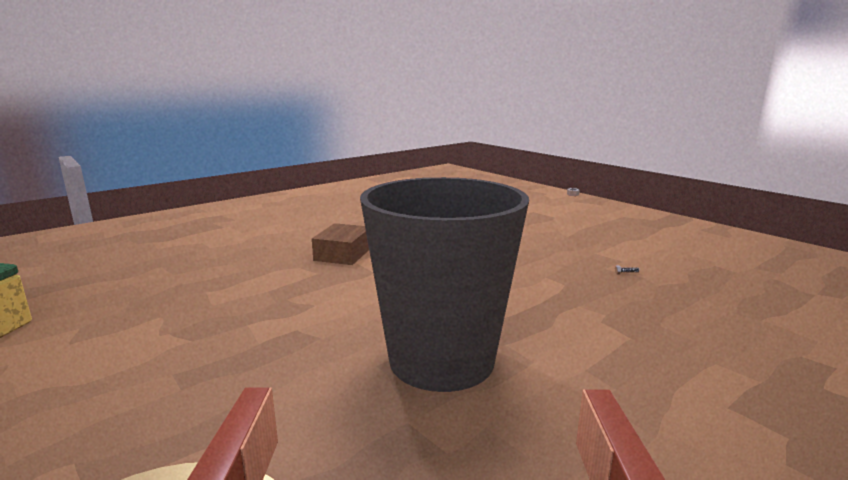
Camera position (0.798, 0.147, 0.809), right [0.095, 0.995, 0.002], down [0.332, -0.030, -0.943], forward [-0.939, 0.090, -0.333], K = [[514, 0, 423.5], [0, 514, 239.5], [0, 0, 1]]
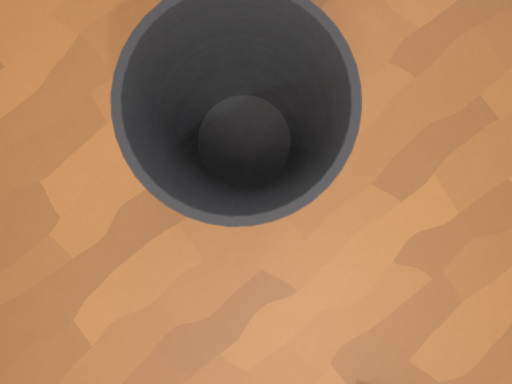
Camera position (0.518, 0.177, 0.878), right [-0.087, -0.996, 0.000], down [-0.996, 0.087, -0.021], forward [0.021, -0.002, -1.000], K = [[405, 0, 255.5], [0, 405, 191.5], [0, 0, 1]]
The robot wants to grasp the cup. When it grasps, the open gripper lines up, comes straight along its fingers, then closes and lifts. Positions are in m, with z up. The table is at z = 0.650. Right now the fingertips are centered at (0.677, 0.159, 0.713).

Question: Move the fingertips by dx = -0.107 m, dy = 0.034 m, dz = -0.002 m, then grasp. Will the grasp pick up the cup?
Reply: No

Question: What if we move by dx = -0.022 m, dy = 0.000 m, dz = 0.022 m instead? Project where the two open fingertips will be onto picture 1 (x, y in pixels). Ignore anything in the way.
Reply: (281, 310) and (559, 311)
